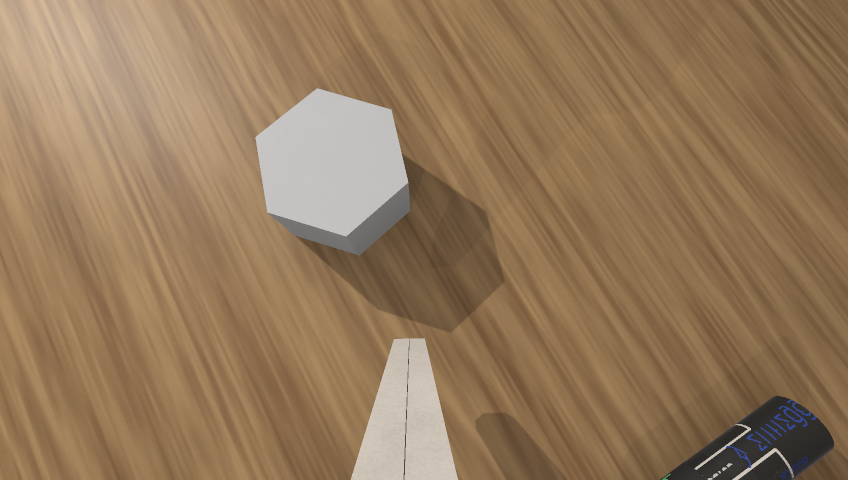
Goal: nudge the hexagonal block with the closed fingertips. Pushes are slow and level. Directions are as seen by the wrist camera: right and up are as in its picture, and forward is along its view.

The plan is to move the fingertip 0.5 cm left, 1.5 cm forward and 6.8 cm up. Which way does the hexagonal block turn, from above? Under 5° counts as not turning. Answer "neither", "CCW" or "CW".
CCW

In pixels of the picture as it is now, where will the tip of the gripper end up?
[397, 149]

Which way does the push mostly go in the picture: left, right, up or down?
up

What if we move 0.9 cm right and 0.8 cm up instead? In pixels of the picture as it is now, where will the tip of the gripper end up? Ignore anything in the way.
[438, 321]

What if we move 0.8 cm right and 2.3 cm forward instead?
[433, 332]

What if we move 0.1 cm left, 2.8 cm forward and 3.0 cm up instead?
[409, 253]

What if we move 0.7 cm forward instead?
[410, 342]
